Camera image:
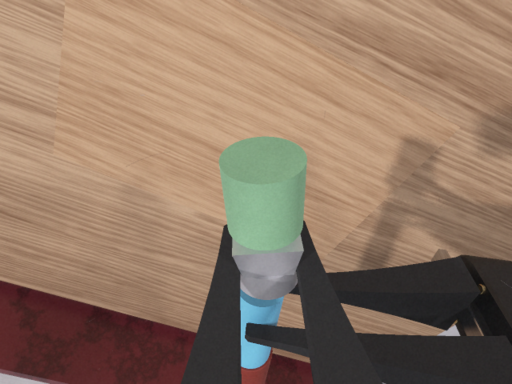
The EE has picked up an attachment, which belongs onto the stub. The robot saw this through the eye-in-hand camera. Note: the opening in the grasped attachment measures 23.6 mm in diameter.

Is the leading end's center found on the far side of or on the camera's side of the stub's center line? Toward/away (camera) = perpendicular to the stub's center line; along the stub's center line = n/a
camera's side

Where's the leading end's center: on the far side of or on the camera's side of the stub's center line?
camera's side

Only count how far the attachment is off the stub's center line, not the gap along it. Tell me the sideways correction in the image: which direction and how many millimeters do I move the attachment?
Left, 1.6 mm

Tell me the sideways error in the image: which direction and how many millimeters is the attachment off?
Right, 1.6 mm

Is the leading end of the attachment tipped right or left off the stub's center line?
right

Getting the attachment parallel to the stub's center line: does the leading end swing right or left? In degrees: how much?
left, 8°

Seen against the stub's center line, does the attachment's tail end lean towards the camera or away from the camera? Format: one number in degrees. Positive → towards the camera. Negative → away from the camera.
3

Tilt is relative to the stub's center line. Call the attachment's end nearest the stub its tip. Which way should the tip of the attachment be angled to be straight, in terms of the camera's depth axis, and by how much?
Toward the camera, 3°
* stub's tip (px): (261, 285)
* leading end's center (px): (267, 272)
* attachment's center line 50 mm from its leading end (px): (263, 181)
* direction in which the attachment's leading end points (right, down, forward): [0.05, 0.78, 0.62]
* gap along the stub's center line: 11.6 mm
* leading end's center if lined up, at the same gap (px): (263, 269)
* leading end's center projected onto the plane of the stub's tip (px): (264, 288)
